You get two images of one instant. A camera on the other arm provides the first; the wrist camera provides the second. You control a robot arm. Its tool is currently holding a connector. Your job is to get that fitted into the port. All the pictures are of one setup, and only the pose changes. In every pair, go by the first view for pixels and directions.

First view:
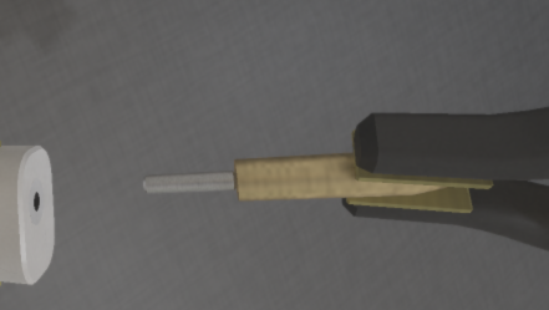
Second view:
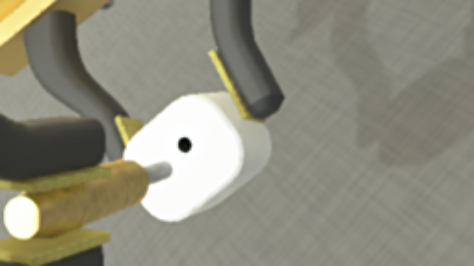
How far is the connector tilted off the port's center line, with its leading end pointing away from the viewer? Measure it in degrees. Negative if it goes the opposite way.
-2

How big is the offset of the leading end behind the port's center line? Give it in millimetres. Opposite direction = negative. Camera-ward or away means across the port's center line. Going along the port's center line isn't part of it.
5

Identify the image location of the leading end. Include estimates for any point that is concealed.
(143, 184)

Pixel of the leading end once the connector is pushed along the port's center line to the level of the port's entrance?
(43, 181)

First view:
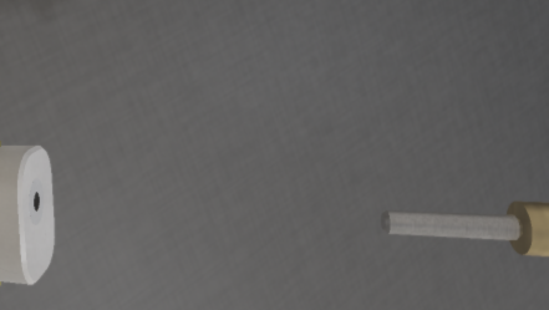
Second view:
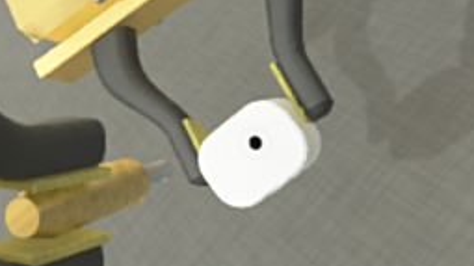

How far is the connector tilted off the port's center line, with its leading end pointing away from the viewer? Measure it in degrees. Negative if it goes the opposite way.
0

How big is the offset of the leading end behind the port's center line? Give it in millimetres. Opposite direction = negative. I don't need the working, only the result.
-1

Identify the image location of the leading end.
(382, 221)

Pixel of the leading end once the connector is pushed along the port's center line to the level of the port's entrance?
(35, 205)

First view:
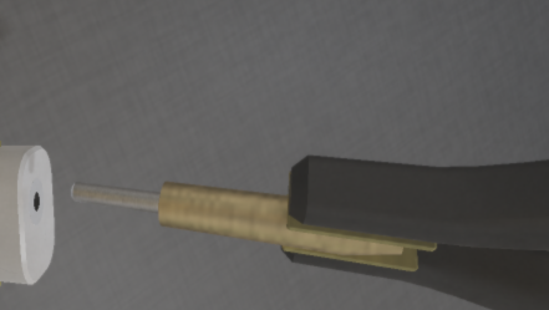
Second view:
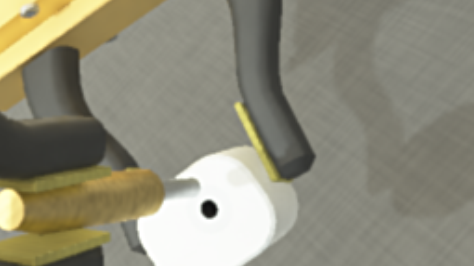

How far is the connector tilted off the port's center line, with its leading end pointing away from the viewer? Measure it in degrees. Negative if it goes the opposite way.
7

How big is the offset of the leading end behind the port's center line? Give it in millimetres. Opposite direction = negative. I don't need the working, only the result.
-5

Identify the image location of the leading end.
(73, 191)

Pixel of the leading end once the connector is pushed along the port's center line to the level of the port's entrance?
(28, 189)

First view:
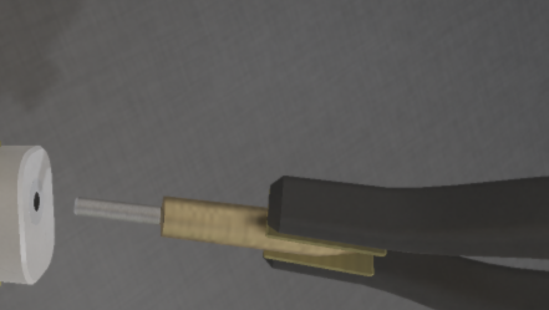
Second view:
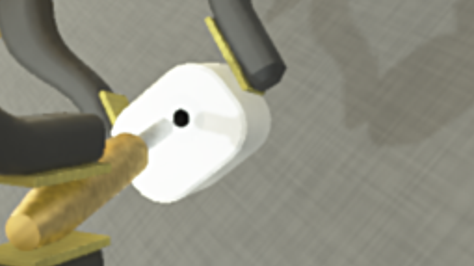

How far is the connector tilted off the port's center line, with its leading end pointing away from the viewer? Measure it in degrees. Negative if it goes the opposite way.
-11

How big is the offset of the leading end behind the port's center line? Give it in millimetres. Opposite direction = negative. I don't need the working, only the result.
1

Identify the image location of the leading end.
(74, 205)

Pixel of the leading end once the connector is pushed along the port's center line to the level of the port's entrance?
(37, 204)
